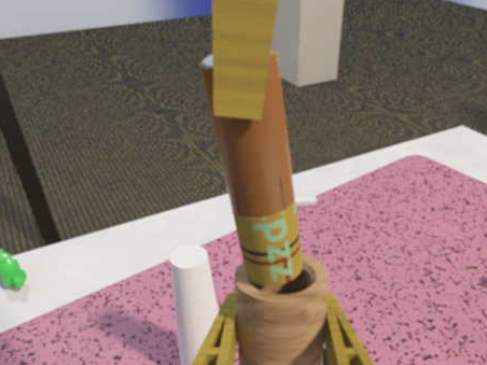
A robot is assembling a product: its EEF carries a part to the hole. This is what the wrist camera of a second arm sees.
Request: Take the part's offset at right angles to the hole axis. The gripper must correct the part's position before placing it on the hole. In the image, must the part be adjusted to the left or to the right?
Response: To the right
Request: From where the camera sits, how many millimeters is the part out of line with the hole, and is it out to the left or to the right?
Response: 1.8 mm, to the left
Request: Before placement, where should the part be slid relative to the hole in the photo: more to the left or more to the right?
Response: It should be slid more to the right.
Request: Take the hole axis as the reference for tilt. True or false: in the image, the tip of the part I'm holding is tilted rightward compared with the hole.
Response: True
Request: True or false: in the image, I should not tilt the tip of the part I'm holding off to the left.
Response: False
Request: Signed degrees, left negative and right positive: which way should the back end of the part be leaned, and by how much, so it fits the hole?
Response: +8°
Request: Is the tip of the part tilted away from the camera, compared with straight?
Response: Yes
